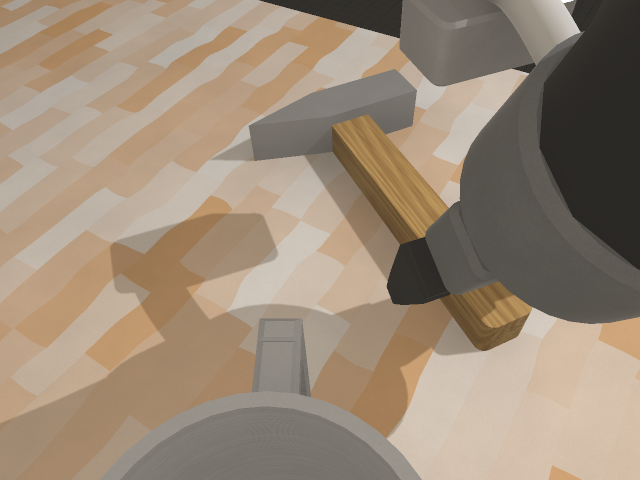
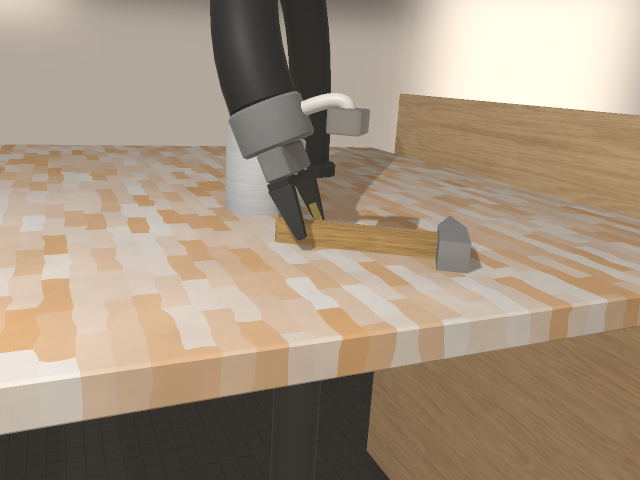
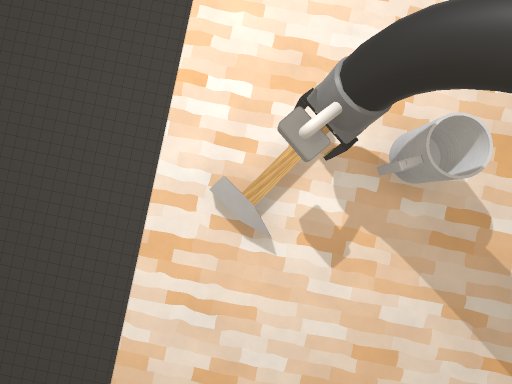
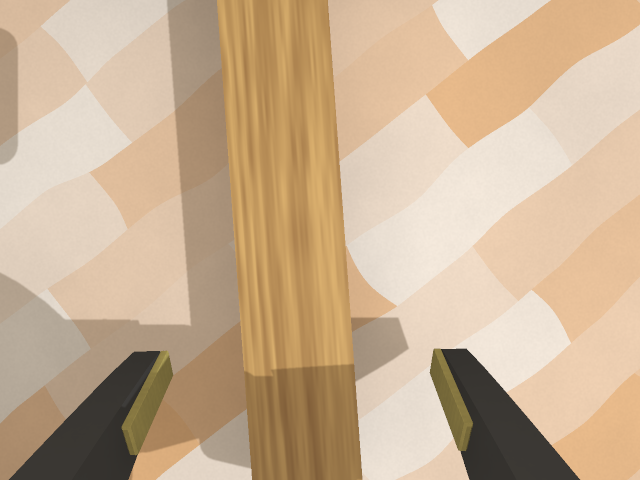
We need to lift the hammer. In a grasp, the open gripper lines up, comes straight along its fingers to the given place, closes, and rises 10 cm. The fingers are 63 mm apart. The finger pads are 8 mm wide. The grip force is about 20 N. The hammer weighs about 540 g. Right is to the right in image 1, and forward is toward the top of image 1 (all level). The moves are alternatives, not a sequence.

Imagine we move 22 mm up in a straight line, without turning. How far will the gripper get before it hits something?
All the way

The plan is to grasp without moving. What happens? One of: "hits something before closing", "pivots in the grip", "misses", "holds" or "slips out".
pivots in the grip

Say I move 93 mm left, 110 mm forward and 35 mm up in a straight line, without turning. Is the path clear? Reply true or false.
true
